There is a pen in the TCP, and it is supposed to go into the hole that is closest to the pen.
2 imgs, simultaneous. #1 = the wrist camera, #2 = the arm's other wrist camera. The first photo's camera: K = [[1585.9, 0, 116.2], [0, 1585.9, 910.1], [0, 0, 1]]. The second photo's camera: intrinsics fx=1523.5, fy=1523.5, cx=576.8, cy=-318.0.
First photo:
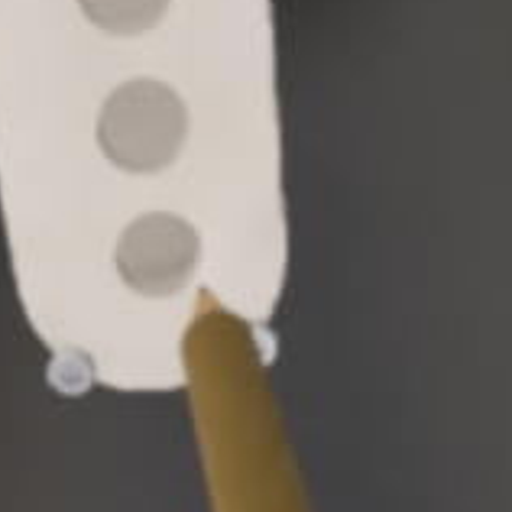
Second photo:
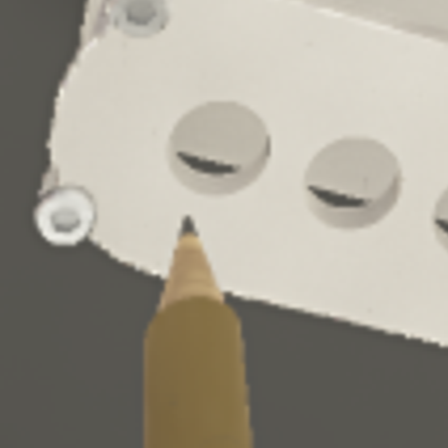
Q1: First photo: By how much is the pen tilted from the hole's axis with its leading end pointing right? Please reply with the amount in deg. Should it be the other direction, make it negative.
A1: -2
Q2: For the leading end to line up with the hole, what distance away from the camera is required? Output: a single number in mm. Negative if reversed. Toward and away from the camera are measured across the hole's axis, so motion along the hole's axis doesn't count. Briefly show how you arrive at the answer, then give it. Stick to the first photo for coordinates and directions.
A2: The first photo: leading end at (201, 287), hole at (158, 255)
The second photo: leading end at (187, 219), hole at (219, 148)
Let g be the gap along the axis, d the offset away from the first photo's camera, and s the offset to the right in the first photo
s ≈ 5.2 mm
In the first photo it looks 4.7 mm out along the axis: 0.38 g + 0.92 d - 0.03 s = 4.7
In the second photo it looks 7.7 mm out along the axis: 0.43 g - 0.24 d + 0.87 s = 7.7
Solving: g = 8.4 mm, d = 1.8 mm
=> -1.8
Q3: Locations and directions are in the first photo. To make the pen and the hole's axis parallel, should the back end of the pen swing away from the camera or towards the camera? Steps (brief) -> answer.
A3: If it were straight, the pen would be seen about 23° from end-on
It's seen about 19° from end-on
Its back end leans 23 - 19 = 4° towards the camera, so its leading end points away from the camera
=> Away
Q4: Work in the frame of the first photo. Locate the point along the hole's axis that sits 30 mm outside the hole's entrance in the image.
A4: (169, 353)
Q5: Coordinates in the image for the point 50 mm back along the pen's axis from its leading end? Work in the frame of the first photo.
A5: (242, 438)
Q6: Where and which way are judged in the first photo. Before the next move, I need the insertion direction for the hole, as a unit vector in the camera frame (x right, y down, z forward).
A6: [-0.03, -0.70, 0.71]
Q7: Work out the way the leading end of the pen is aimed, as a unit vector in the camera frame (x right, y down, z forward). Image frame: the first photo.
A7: [-0.05, -0.64, 0.77]
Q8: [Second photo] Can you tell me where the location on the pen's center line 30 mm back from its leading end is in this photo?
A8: (195, 387)
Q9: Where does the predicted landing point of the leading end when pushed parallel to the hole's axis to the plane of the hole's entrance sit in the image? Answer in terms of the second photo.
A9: (190, 185)
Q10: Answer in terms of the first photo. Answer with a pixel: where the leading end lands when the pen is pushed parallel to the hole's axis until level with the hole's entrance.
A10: (197, 262)
